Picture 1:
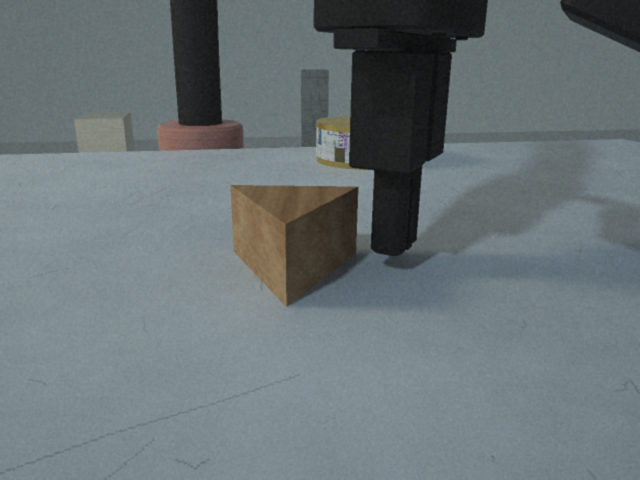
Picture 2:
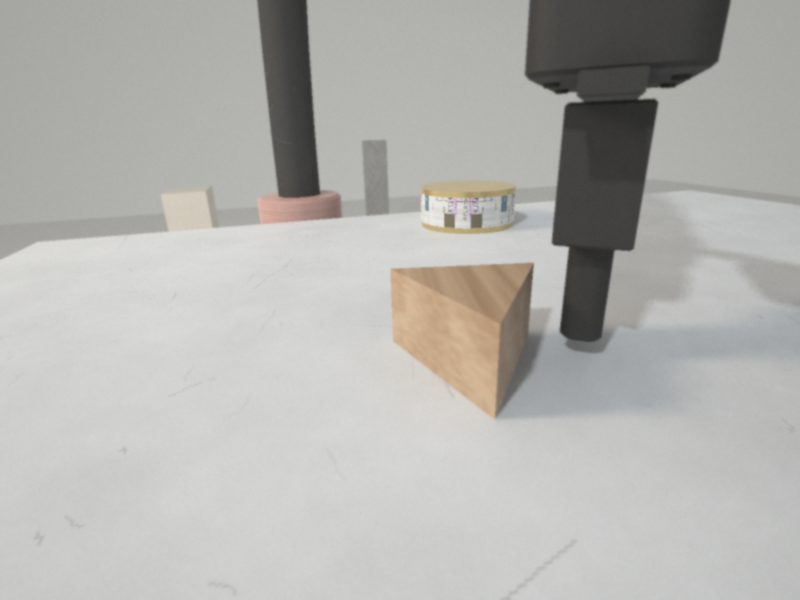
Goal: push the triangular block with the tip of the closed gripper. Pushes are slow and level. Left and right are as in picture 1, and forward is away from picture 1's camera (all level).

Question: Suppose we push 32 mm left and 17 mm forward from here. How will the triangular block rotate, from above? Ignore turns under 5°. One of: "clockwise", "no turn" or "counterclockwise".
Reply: counterclockwise
